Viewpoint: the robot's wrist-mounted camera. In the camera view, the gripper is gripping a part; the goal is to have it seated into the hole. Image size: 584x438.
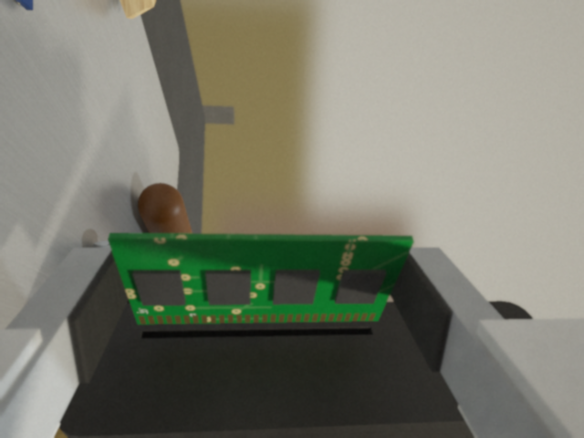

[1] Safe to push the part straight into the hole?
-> Yes. It's lined up and straight, so push it straight in.
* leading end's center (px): x=261, y=320
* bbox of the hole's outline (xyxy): [143, 327, 370, 337]
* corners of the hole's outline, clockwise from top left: x=144, y=330, x=369, y=327, x=370, y=334, x=143, y=337
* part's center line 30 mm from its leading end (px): x=266, y=241
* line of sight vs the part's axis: 29°
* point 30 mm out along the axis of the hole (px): x=265, y=259
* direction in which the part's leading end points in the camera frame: [-0.09, 0.67, 0.74]
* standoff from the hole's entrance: 6 mm
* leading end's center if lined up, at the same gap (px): x=261, y=319
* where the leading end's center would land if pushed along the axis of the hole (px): x=260, y=332
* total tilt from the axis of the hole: 0°
